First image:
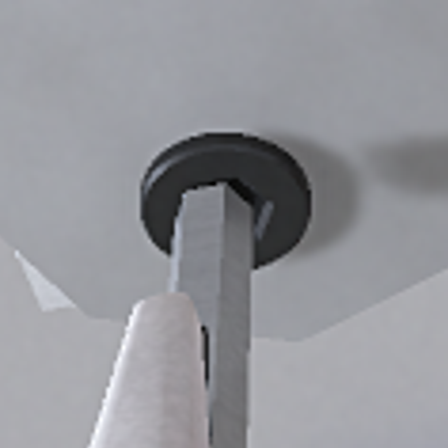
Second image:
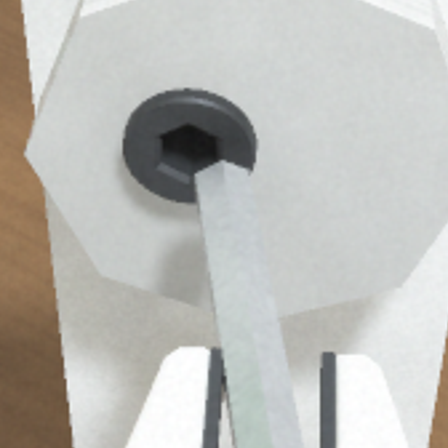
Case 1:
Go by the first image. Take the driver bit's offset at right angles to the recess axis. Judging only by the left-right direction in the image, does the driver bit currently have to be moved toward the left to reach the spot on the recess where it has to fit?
No
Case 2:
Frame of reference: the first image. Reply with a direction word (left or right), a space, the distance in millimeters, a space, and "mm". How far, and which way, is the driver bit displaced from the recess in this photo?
left 1.0 mm
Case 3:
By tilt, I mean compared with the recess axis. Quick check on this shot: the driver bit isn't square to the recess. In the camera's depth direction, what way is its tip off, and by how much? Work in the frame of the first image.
Away from the camera, 10°
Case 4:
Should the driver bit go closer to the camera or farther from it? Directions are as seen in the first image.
Farther
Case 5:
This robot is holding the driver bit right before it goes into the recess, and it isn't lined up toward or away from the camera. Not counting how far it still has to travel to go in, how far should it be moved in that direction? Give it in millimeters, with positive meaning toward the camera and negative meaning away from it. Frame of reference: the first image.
-4.1 mm
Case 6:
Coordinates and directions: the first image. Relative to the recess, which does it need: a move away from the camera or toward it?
away
